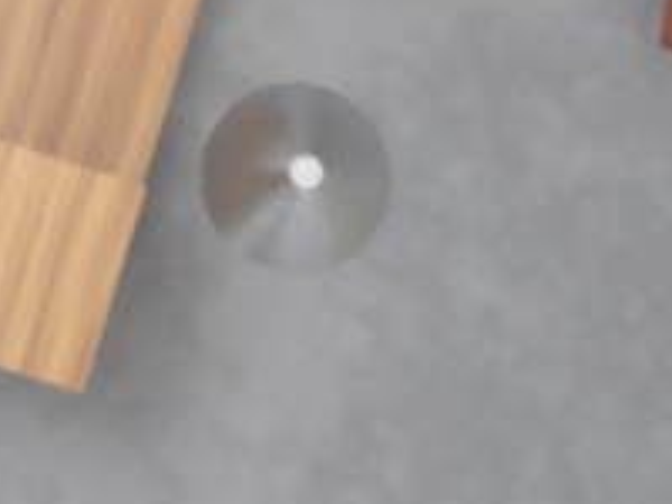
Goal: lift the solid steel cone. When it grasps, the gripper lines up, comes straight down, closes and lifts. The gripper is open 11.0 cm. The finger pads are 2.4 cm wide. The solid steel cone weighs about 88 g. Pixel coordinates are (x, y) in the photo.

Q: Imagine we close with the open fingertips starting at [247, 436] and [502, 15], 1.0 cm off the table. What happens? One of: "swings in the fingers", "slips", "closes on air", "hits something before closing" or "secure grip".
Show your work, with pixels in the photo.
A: Way in: clear.
The fingers overlap it by 0.4 cm from their tips.
They meet a corner or a slope.
That's too steep for friction to hold.
Answer: slips
